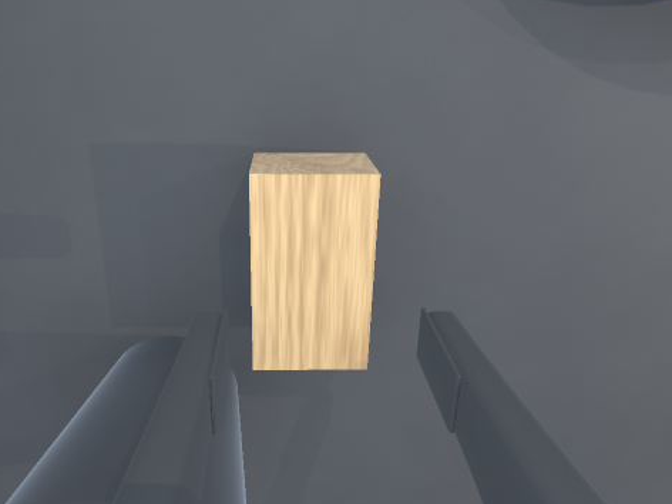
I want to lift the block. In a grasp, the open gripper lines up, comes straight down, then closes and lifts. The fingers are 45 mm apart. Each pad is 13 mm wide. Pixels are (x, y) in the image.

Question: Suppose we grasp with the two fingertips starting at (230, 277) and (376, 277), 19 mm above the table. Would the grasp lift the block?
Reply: Yes.
